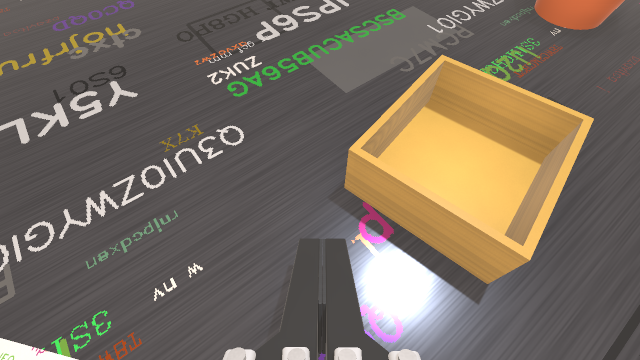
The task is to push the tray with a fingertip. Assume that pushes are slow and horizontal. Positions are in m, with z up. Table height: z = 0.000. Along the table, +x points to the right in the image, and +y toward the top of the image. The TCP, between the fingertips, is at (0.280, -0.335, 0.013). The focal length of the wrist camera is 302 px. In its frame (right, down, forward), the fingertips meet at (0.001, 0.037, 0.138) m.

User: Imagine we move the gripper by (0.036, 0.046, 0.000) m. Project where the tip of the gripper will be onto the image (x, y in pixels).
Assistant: (389, 176)

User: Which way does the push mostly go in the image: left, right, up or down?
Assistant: up

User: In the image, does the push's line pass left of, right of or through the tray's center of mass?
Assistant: Left of it

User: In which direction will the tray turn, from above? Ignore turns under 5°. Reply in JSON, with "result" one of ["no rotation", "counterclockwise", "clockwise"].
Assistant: {"result": "clockwise"}
